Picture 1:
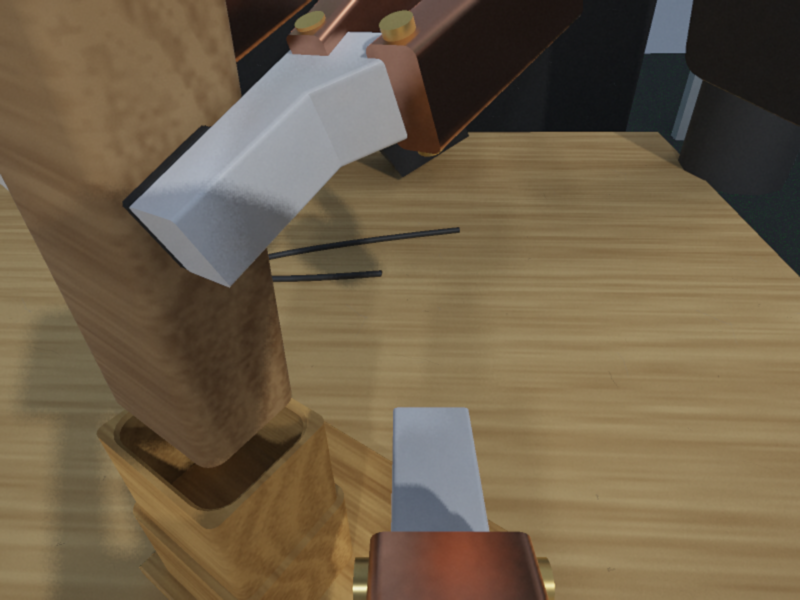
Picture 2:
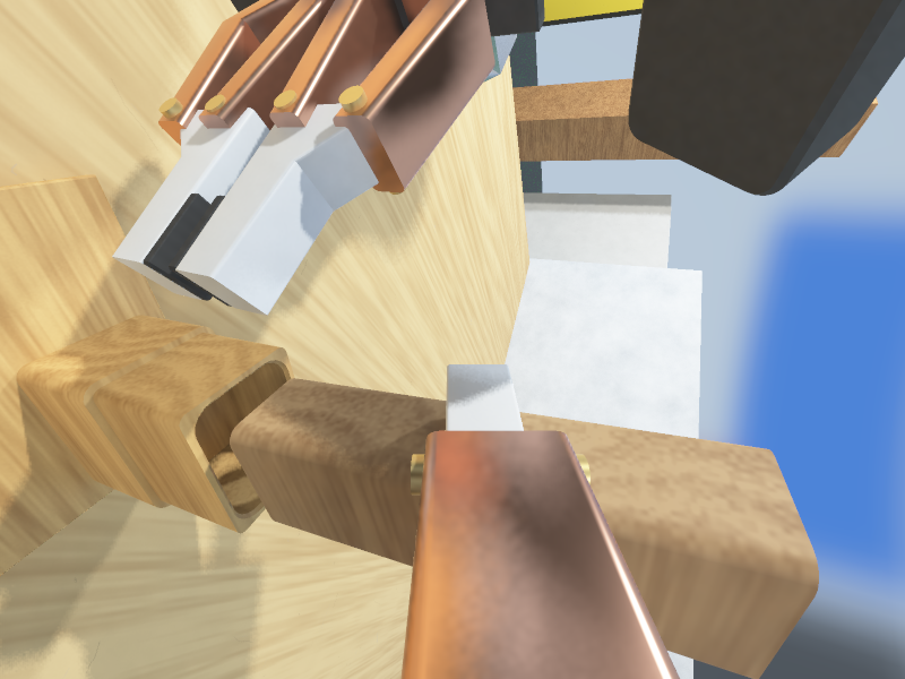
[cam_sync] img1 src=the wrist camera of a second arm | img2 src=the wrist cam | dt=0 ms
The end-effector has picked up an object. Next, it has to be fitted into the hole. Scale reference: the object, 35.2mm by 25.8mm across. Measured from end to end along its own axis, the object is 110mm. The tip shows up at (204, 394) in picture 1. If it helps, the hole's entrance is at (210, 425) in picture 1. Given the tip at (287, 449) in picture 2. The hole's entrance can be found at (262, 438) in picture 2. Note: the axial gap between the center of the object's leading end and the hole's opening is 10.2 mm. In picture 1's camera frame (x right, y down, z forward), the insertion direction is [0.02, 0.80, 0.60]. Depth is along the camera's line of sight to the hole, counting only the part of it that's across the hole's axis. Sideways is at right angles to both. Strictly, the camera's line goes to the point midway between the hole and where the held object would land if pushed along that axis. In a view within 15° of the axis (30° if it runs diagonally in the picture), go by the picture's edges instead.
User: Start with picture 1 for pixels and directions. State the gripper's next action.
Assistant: Swing the object's rear end 4° farther from the camera, pivoting on its tip. Then slide it straight in.
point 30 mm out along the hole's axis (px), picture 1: (175, 331)
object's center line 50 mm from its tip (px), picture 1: (139, 201)
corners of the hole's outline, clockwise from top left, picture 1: (107, 430), (209, 358), (313, 421), (212, 518)
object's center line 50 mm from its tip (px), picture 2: (451, 488)
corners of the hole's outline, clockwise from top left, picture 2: (189, 422), (280, 355), (311, 449), (244, 524)
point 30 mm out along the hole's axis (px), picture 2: (348, 464)
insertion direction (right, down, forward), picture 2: [-0.93, -0.14, 0.33]
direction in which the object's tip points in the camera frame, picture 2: [-0.93, -0.08, 0.36]
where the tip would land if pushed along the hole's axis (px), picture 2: (259, 440)
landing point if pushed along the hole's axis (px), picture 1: (214, 423)
